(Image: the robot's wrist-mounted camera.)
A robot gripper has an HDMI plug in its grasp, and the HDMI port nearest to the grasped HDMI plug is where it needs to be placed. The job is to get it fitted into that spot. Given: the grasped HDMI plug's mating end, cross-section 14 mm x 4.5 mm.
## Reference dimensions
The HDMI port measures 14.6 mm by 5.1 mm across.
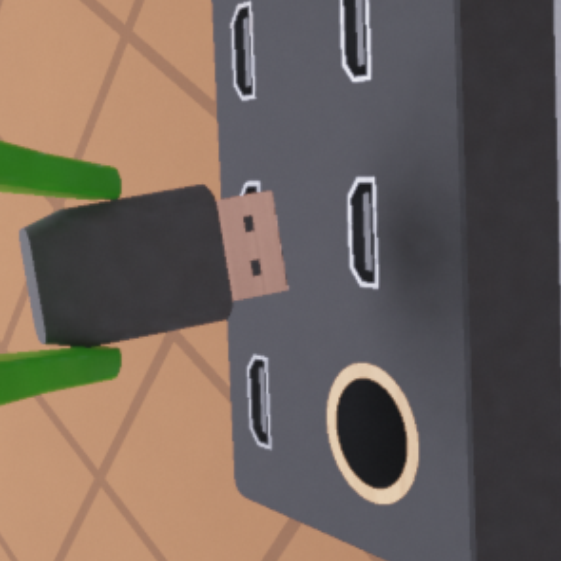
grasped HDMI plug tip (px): [274, 240]
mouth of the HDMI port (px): [362, 232]
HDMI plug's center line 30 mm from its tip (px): [69, 279]
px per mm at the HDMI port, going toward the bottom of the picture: 6.9
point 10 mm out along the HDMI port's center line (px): [304, 237]
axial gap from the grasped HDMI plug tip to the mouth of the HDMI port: 14.9 mm
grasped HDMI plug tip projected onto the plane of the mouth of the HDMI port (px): [362, 232]

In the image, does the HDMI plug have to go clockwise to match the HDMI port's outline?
Yes.

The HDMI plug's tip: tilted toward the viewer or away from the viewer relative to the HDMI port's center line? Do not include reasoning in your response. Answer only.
toward

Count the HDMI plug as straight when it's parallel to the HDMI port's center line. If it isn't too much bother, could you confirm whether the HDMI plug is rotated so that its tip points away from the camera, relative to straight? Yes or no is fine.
No

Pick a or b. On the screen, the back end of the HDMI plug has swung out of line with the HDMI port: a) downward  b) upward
a

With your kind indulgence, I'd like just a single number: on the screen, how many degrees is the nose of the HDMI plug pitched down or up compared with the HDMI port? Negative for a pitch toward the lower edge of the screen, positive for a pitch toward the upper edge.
+5.3°
